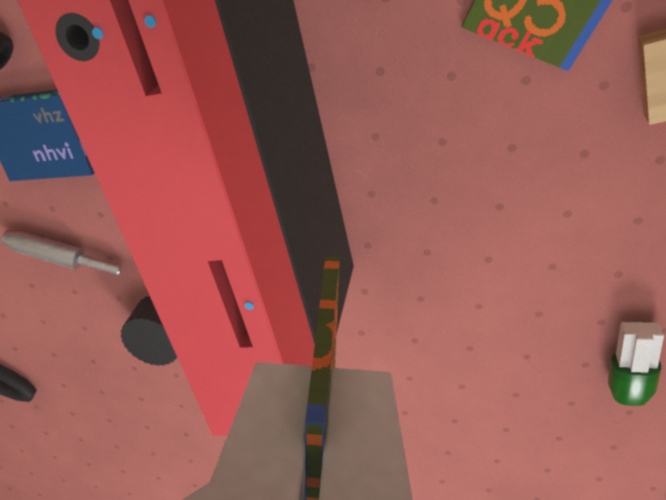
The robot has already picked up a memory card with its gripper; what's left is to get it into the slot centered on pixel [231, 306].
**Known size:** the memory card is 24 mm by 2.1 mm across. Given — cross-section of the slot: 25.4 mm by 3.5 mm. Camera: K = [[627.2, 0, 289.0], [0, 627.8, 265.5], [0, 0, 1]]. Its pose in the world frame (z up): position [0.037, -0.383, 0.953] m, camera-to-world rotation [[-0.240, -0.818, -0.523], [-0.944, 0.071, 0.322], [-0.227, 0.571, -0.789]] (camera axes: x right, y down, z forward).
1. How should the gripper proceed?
Tilt the memory card's tail end 6.0° left, pivoting on its leading end. Roll it 13.5° counterclockwise, as seen from its tail end. Move the memory card 18 mm left and 33 mm farther from the camera. Then slide it straight in.
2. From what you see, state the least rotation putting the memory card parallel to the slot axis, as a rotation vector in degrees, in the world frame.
[-6, 1, 0]
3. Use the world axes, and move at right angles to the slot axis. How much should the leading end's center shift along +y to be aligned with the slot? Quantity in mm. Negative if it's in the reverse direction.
+33
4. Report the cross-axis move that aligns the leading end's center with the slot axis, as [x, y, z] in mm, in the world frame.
[-18.7, 32.9, 0.0]
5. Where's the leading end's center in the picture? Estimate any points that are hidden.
[330, 317]
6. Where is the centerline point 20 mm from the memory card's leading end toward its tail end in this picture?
[321, 412]
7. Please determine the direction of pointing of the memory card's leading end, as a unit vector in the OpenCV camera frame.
[0.12, -0.58, 0.81]
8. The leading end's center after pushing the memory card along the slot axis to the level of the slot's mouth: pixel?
[356, 223]
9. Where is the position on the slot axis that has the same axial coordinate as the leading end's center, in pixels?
[186, 399]
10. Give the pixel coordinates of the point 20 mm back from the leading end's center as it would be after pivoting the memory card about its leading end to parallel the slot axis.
[304, 410]
